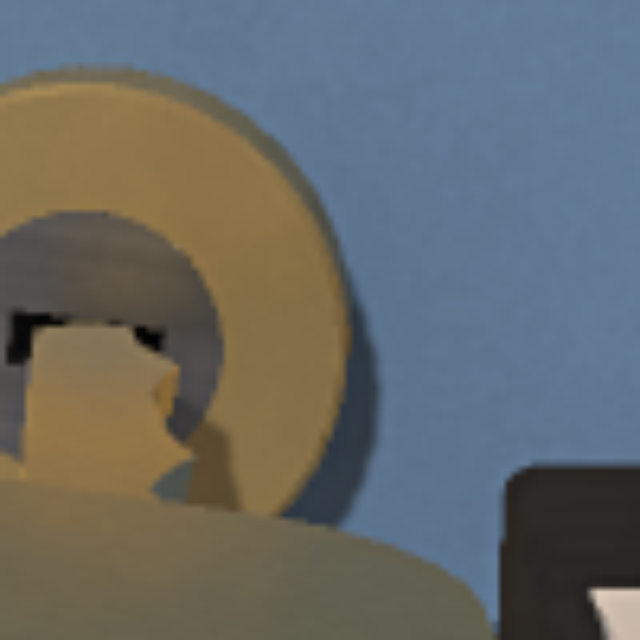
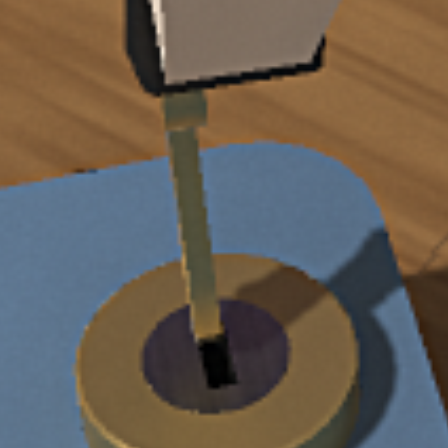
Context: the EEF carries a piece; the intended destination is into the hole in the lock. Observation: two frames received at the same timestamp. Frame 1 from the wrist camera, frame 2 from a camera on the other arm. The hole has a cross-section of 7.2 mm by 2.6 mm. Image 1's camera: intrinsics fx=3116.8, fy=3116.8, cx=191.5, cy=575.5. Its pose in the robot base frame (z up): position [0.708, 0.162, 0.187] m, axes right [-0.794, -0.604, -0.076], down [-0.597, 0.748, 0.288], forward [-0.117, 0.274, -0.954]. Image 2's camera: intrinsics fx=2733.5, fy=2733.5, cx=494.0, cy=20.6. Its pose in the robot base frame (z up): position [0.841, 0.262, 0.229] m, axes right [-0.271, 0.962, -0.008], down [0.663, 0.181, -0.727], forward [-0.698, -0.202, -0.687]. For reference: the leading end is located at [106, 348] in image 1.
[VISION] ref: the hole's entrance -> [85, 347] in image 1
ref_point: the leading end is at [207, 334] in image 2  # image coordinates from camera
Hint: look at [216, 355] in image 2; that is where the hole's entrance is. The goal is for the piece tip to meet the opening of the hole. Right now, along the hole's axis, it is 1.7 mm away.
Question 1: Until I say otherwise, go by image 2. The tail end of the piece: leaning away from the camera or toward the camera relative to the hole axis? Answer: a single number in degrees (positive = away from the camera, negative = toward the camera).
6
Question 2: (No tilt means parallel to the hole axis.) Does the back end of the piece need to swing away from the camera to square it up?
No
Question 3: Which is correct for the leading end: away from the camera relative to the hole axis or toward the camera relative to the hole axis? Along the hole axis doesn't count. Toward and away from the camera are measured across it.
away
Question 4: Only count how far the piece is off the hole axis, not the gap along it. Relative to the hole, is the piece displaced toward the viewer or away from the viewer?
Away from the viewer
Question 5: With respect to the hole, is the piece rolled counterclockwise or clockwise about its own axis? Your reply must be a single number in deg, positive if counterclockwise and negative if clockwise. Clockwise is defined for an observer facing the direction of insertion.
-2
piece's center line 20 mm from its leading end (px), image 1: [108, 466]
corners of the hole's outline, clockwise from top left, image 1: [11, 309], [165, 330], [159, 384], [5, 363]
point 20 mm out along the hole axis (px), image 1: [31, 455]
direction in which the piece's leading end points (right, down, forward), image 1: [-0.03, -0.30, 0.95]
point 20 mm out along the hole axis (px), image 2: [196, 197]
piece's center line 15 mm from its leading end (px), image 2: [189, 203]
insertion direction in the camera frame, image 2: [0.01, 0.73, 0.69]
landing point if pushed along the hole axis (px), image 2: [208, 346]
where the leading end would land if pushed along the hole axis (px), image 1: [110, 340]
